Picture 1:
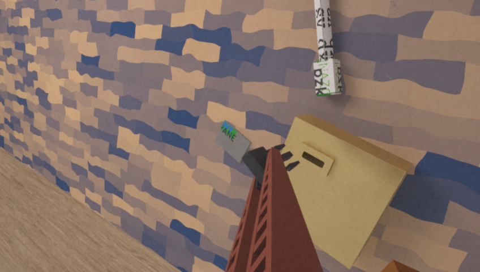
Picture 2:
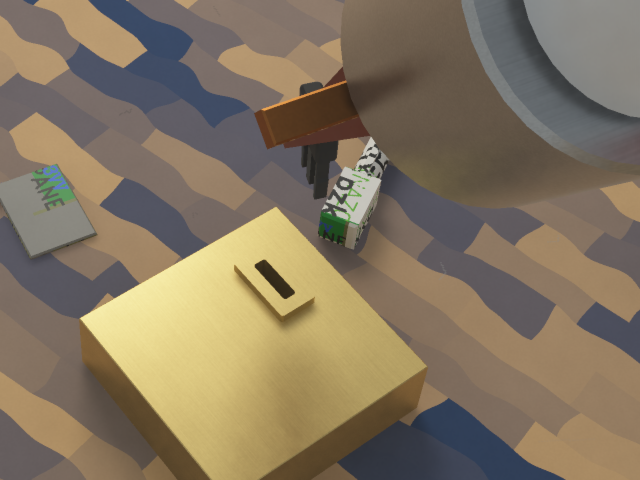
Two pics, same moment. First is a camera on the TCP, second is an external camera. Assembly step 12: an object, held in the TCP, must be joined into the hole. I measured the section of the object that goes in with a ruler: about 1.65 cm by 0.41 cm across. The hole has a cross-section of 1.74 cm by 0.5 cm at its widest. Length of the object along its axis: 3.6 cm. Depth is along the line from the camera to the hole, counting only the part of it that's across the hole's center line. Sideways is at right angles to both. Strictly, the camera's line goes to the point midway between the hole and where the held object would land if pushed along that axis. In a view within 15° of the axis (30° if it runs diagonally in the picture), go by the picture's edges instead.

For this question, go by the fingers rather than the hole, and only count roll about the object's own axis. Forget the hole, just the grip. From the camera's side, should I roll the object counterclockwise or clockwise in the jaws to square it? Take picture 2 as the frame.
counterclockwise
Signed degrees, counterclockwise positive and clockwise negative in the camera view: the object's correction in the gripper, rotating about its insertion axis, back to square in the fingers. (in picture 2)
11°
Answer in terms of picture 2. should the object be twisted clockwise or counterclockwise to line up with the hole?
counterclockwise
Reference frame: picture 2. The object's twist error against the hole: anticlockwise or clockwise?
The twist error is clockwise.
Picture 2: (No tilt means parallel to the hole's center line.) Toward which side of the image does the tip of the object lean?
Right
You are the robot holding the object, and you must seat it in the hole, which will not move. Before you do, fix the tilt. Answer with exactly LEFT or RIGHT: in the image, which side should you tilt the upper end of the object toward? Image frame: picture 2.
RIGHT
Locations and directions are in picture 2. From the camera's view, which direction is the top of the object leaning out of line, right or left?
Left
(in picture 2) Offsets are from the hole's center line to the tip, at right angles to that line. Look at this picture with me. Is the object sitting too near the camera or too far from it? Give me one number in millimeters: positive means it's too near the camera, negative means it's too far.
-8.8 mm
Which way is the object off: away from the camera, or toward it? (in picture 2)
away
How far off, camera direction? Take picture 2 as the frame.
8.8 mm too far from the camera.
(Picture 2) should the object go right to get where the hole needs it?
no
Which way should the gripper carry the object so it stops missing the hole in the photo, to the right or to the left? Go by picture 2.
It should carry it to the left.
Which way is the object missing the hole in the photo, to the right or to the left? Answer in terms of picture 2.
It's missing it to the right.
